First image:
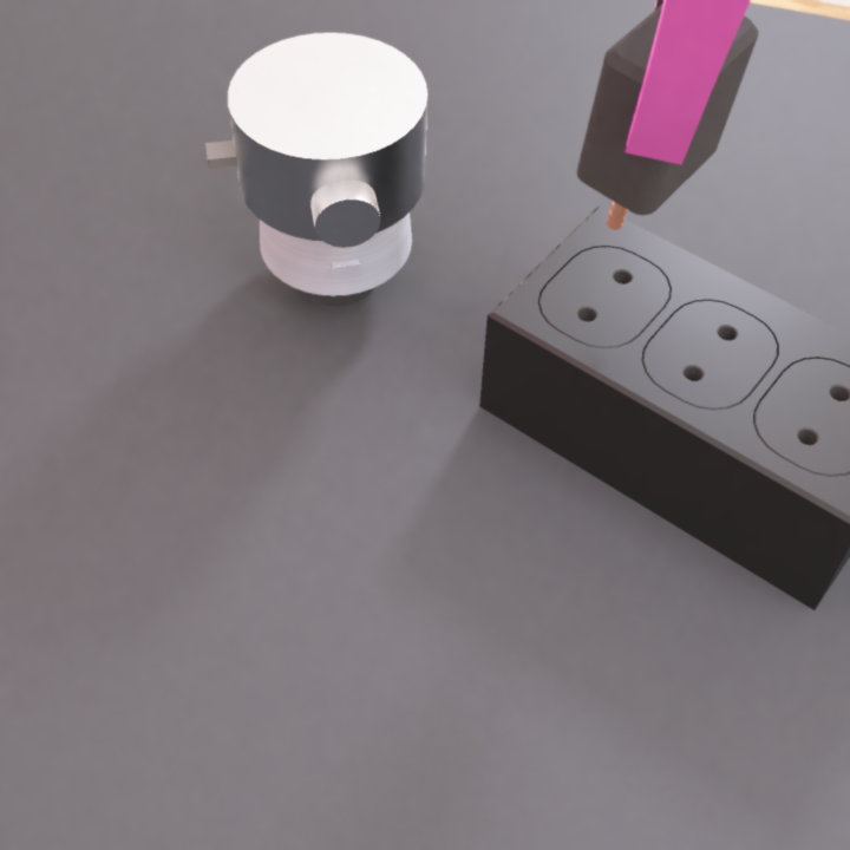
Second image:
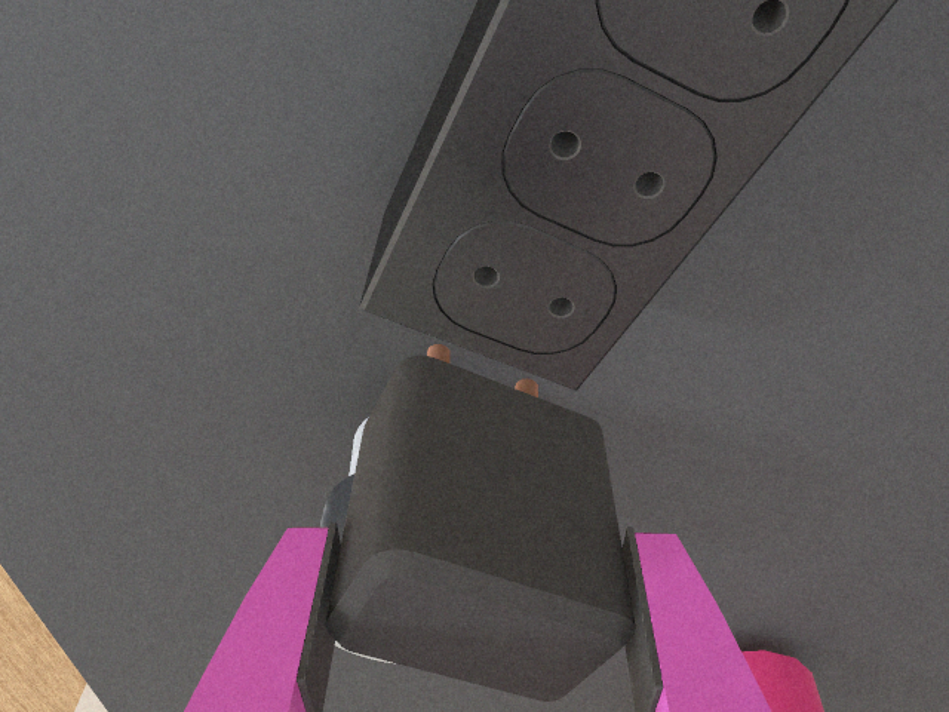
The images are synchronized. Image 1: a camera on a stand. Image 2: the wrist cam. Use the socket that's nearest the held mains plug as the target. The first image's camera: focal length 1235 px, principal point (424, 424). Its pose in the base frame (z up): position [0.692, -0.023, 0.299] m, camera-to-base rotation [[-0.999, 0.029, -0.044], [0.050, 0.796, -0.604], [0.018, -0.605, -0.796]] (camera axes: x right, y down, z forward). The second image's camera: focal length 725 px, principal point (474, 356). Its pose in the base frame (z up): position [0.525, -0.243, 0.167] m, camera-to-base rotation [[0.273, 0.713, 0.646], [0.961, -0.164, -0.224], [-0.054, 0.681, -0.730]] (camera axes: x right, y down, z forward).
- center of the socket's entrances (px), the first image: (605, 295)
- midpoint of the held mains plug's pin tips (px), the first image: (633, 206)
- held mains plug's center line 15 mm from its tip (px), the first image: (645, 167)
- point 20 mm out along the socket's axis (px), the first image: (614, 245)
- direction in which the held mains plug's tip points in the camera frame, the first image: [-0.08, 0.56, 0.82]
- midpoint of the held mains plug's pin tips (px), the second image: (483, 368)
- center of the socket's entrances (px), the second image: (524, 292)
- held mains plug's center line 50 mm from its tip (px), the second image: (480, 596)
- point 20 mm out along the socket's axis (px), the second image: (523, 353)
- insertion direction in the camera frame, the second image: [0.05, -0.68, 0.73]
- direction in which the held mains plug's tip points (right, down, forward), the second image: [0.02, -0.63, 0.78]
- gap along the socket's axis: 28 mm
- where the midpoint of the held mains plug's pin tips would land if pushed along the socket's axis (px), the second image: (489, 281)
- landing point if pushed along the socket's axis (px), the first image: (618, 277)

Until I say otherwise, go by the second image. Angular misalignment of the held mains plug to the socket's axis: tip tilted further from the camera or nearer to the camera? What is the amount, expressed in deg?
further, 4°

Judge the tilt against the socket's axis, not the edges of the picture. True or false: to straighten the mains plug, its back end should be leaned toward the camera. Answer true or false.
false

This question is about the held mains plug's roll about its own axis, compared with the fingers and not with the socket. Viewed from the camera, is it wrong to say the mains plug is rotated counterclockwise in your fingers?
Yes

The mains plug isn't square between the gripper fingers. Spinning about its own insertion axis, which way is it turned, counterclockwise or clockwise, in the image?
clockwise

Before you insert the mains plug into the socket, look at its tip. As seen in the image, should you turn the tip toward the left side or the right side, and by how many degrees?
The right side, 2 degrees

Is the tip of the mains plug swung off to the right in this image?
No.

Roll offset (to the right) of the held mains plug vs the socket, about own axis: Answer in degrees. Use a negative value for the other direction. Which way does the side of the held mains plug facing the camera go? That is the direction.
1

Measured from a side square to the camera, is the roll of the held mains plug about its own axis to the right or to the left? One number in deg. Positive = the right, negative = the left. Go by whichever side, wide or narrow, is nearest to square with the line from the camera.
26

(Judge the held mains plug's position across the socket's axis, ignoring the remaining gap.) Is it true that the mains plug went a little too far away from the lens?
No

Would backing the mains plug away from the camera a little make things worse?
No

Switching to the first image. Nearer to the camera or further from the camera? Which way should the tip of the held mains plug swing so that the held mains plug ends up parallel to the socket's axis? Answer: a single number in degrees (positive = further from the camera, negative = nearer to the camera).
-2

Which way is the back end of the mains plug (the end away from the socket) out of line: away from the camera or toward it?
Toward it

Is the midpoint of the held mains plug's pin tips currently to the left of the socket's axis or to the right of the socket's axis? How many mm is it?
right, 3 mm

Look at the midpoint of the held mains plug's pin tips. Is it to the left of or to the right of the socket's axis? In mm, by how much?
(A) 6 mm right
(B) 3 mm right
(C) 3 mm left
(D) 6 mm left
B
